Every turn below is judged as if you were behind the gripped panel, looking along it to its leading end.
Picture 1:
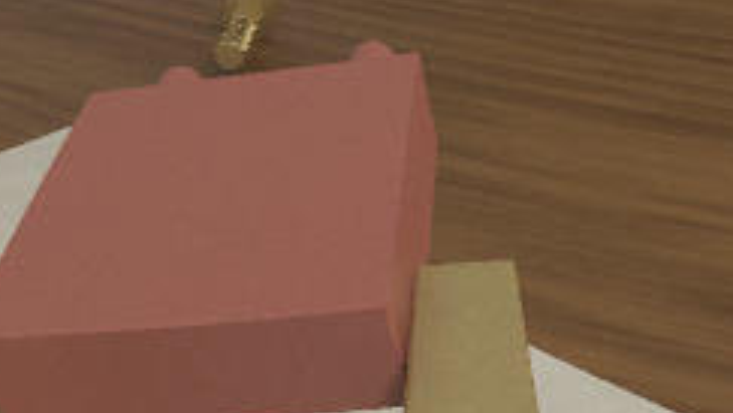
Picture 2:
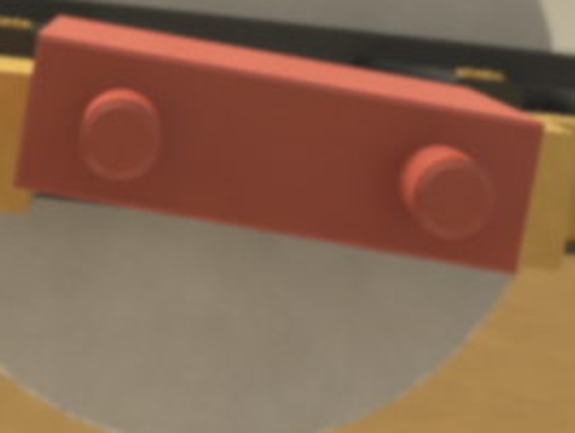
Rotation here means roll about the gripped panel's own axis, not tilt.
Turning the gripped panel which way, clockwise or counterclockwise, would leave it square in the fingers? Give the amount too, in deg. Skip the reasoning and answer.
clockwise, 3.8°
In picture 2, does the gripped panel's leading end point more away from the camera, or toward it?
toward
